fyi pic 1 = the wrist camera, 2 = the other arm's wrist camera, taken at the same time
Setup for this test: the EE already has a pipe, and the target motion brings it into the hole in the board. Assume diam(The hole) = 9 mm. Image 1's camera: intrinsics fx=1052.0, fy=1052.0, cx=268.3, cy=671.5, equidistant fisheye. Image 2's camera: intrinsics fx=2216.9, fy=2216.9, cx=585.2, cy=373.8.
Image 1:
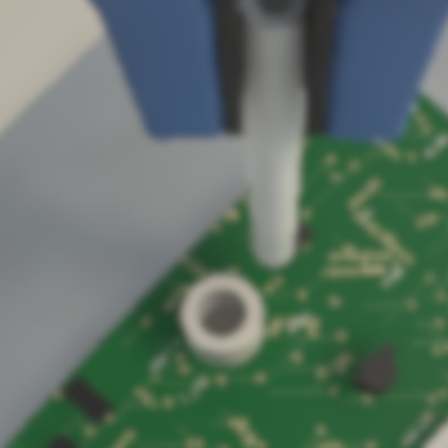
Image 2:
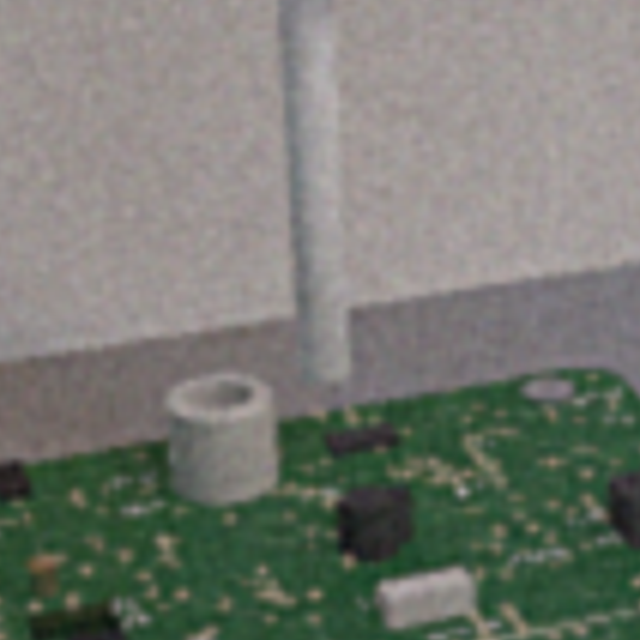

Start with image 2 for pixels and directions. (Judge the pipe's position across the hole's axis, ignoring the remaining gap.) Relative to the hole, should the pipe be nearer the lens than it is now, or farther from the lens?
Nearer
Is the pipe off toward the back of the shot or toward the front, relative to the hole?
Toward the back
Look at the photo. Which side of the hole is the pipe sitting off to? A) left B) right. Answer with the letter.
B
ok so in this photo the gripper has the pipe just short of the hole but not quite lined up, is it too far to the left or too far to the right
too far to the right
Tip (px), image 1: [273, 247]
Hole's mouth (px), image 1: [221, 313]
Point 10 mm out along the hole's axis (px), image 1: [218, 297]
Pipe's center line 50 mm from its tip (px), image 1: [273, 131]
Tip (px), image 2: [324, 371]
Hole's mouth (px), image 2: [219, 395]
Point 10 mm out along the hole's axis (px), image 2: [213, 324]
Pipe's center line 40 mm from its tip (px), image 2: [309, 82]
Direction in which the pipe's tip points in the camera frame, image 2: [0.00, 0.91, 0.41]
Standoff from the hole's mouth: 0 mm
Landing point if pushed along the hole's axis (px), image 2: [324, 372]
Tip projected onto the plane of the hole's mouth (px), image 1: [273, 247]
